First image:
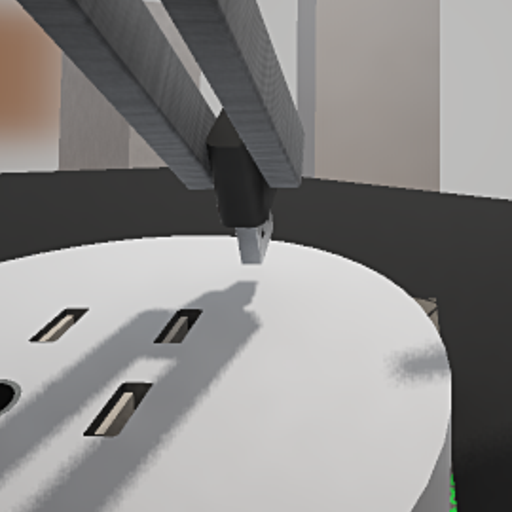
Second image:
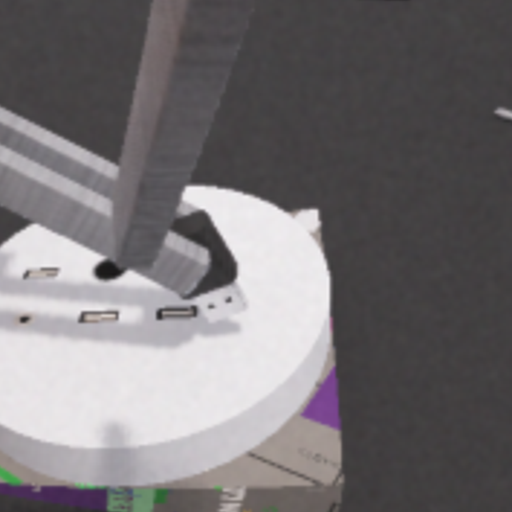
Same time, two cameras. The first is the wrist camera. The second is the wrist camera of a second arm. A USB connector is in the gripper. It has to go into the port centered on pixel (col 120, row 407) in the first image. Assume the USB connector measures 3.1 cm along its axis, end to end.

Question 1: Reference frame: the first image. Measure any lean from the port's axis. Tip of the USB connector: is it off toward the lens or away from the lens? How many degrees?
Away from the lens, 19°
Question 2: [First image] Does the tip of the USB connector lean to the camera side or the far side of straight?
It leans to the far side, by 19°.
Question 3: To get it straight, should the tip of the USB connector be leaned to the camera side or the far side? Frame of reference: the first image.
Lean it 19° to the camera side.
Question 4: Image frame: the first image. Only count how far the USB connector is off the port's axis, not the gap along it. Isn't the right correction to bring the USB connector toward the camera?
Yes
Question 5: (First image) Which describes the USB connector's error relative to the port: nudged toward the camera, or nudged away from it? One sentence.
It's nudged away from the camera.
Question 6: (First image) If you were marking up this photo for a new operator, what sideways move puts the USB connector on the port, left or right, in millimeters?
Left, 25.0 mm
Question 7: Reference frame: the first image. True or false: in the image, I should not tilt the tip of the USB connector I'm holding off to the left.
False
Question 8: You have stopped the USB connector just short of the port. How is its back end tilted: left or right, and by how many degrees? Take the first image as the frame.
Left, 7°
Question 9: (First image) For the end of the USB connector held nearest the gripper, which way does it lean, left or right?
left
